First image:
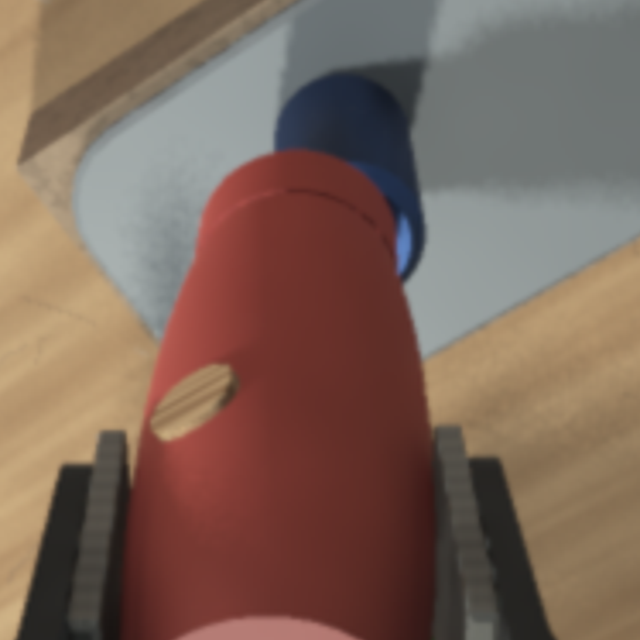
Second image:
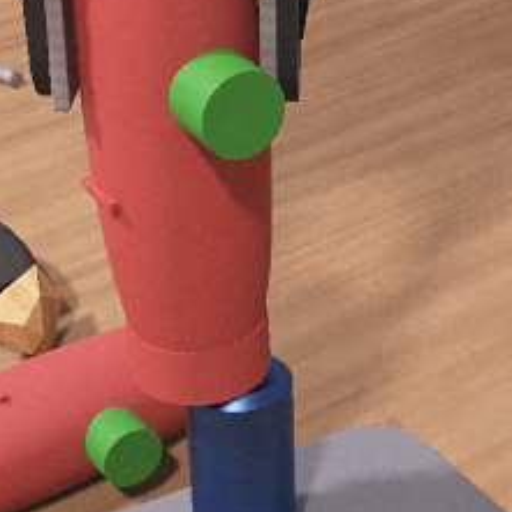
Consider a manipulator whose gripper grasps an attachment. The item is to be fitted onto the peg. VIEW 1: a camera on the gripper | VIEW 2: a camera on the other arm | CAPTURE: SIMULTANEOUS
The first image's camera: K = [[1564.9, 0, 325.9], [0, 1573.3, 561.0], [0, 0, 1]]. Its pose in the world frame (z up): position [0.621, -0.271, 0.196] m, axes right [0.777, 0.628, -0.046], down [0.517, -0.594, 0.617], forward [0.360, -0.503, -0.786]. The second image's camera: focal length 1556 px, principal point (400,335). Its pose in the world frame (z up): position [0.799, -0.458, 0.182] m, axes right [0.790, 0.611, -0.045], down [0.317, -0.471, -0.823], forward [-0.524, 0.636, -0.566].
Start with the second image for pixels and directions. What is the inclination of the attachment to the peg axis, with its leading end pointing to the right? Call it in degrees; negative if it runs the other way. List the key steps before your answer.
Leading end at (201,365)
50 mm back along its center line: (170,44)
If it were straight, that would be at (182,38)
The difference has a component of 12.6 px to the left
At about 7.91 px/mm, that's 12.6 / 7.91 = 1.6 mm
Its back end leans asin(1.6 / 50) = 2° that way, so its leading end points to the right
Answer: 2

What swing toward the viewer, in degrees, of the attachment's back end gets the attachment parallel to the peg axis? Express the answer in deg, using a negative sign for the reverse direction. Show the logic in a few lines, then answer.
Leading end at (201,365)
50 mm back along its center line: (170,44)
If it were straight, that would be at (182,38)
The difference has a component of 5.2 px toward the viewer
At about 2.9 px/mm, that's 5.2 / 2.9 = 1.8 mm
Its back end leans asin(1.8 / 50) = 2° that way, so its leading end points away from the viewer
Answer: -2

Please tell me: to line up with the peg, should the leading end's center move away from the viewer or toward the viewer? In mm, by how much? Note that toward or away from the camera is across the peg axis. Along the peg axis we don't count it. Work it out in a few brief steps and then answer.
The second image: leading end at (201,365), peg at (238,370)
The first image: leading end at (297,243), peg at (349,243)
Let g be the gap along the axis, d the offset away from the second image's camera, and s the offset to the right in the second image
s ≈ -5.2 mm
In the second image it looks 1.0 mm out along the axis: 0.84 g + 0.55 d + 0.01 s = 1.0
In the first image it looks -0.4 mm out along the axis: 0.41 g - 0.91 d - 0.03 s = -0.4
Solving: g = 0.7 mm, d = 0.9 mm
Answer: Toward, 0.9 mm

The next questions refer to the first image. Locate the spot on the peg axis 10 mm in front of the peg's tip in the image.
(352,287)

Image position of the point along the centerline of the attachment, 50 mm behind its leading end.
(281,545)

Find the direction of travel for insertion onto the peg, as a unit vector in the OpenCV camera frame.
[-0.02, -0.58, 0.81]

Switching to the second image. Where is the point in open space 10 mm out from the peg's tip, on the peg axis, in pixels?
(235,311)

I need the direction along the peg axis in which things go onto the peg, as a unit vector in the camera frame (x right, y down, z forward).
[-0.02, 0.85, 0.53]

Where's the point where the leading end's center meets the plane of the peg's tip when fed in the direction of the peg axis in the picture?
(202,369)

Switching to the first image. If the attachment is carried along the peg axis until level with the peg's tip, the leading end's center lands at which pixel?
(297,240)
